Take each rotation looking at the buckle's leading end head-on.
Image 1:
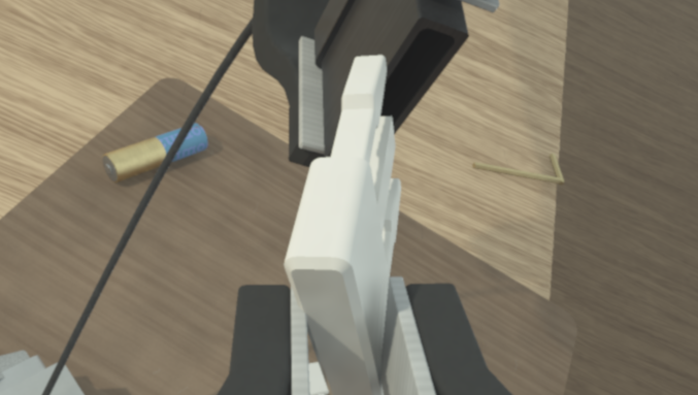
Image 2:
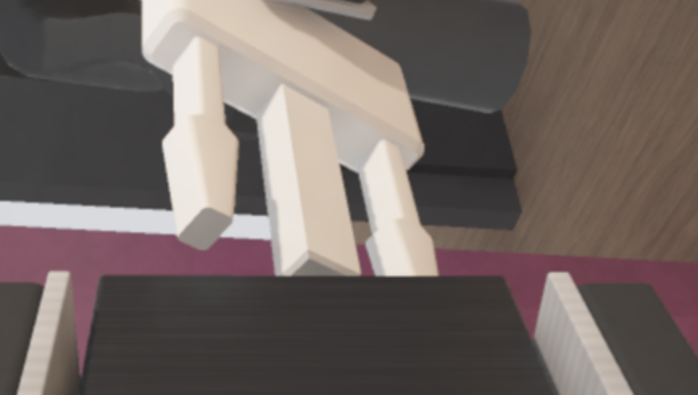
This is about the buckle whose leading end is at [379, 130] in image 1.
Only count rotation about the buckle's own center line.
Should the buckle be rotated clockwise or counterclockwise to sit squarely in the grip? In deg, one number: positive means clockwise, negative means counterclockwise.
-13

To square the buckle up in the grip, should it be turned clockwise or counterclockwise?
Counterclockwise
